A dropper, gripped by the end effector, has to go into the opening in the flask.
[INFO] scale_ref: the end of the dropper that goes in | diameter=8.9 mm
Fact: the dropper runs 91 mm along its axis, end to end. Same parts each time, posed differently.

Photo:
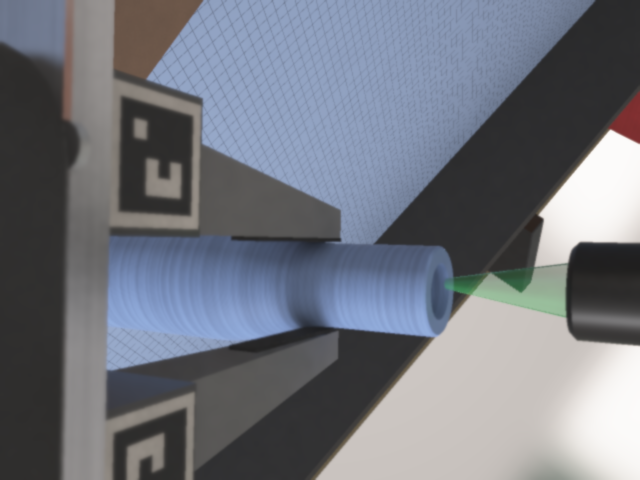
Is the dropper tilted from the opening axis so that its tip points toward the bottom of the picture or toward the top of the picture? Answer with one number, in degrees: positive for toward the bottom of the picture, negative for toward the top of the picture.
0.1
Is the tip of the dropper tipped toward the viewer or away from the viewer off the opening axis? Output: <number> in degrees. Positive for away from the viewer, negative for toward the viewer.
0.4
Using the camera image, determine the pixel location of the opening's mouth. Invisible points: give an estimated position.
x=440, y=291
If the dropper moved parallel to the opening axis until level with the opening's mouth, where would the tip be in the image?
x=433, y=282
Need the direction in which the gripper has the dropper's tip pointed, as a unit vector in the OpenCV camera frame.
[-0.87, -0.02, 0.49]

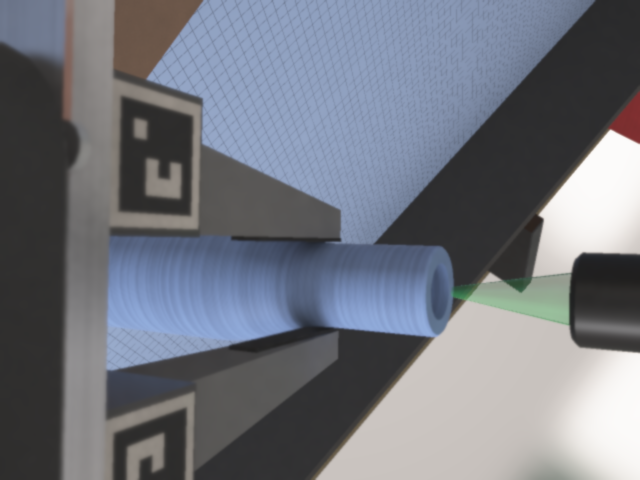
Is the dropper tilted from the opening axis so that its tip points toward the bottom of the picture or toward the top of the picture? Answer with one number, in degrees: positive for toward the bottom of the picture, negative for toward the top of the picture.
0.0
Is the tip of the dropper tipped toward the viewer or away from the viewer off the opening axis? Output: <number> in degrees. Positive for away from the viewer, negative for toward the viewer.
0.0
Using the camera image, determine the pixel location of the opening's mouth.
x=440, y=291
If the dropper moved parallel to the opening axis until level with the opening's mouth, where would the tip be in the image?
x=441, y=290
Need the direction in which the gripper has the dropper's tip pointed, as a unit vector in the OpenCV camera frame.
[-0.88, -0.02, 0.48]

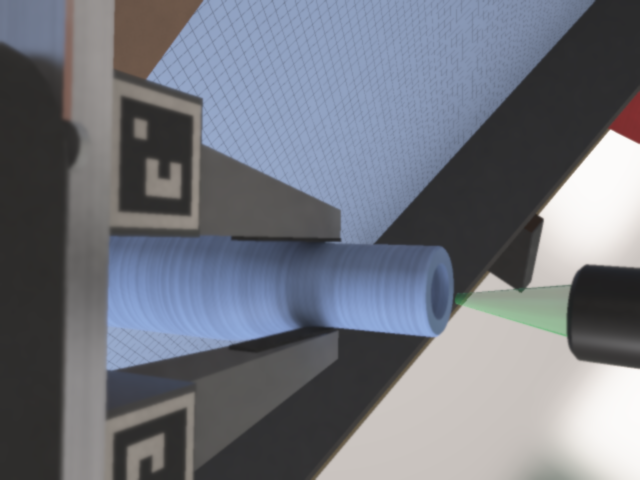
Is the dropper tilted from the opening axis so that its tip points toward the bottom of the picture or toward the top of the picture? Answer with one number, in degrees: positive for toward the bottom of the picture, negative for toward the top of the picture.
-2.1
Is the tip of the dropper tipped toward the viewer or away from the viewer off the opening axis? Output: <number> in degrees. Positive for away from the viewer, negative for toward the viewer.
5.2
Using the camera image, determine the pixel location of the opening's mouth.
x=440, y=291
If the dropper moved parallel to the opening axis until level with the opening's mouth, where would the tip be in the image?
x=442, y=297
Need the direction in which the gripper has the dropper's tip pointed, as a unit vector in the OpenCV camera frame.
[-0.83, -0.05, 0.56]

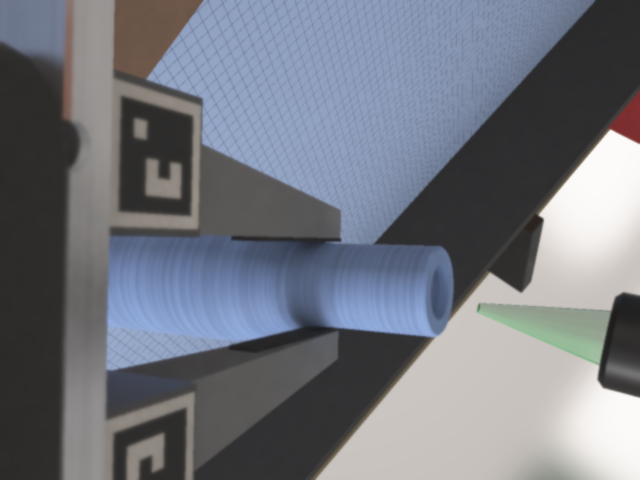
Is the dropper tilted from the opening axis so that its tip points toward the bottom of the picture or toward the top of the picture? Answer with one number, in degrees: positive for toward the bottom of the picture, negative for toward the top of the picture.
-9.3
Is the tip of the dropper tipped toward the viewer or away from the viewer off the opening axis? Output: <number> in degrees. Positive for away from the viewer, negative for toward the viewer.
-2.8
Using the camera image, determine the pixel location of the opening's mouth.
x=440, y=291
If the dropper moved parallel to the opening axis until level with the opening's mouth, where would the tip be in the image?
x=436, y=304
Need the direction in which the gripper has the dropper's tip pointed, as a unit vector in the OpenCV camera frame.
[-0.88, -0.19, 0.44]

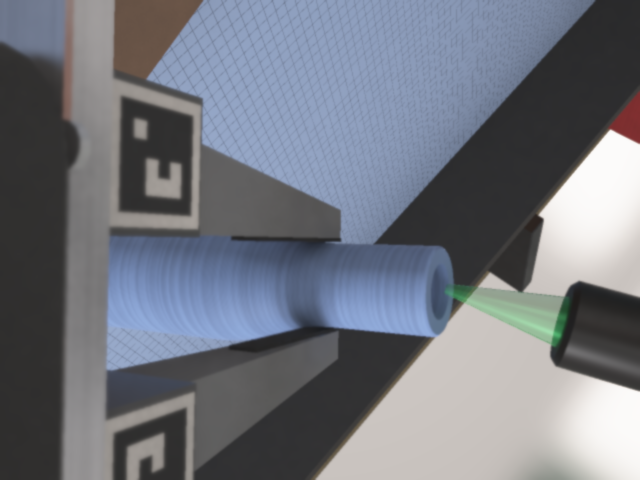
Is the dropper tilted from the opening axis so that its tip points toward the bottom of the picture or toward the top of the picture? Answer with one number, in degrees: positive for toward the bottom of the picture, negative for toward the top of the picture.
-12.8
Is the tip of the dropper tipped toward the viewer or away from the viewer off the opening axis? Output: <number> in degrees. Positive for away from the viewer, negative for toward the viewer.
-15.7
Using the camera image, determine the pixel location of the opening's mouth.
x=440, y=291
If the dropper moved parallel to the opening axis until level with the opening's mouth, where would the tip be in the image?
x=443, y=288
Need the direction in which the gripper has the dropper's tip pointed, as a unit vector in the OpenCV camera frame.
[-0.94, -0.26, 0.24]

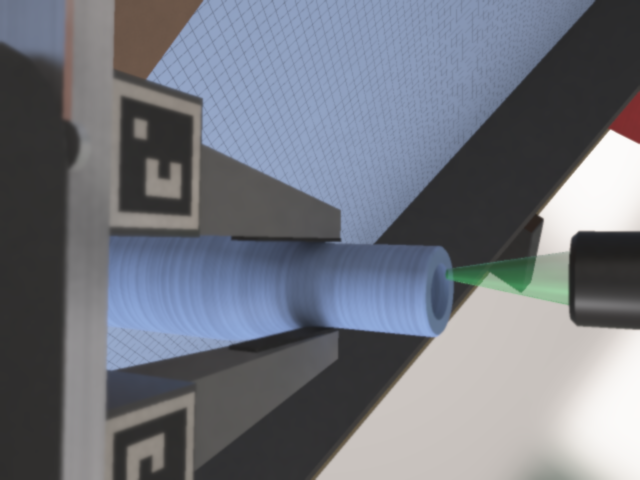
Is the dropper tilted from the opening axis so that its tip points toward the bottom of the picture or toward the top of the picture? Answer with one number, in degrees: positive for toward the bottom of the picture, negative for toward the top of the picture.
1.0
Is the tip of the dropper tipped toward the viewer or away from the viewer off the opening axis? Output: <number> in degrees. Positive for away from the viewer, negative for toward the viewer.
-3.9
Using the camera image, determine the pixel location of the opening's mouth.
x=440, y=291
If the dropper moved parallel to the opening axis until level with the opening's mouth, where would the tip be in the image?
x=437, y=273
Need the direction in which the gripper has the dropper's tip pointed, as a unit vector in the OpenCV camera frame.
[-0.91, -0.01, 0.42]

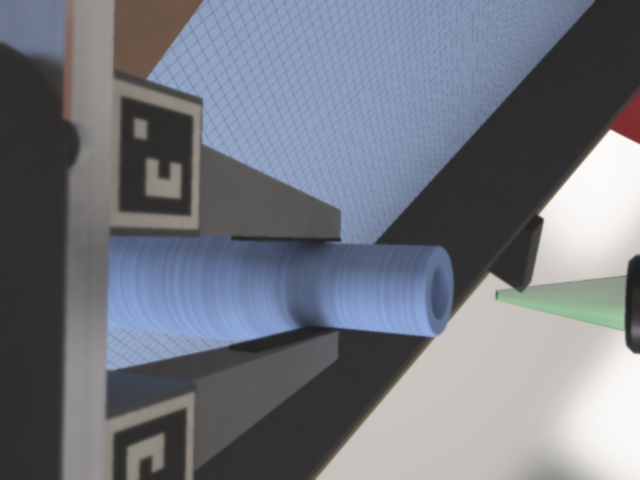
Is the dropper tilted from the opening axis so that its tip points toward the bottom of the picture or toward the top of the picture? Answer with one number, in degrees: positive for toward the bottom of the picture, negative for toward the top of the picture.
0.0
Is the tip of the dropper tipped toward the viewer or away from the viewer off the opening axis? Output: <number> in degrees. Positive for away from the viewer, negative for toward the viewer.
0.0
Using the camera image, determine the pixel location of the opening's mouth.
x=440, y=291
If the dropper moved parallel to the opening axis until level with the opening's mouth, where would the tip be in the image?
x=440, y=291
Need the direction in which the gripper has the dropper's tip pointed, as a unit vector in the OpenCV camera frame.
[-0.88, -0.02, 0.48]
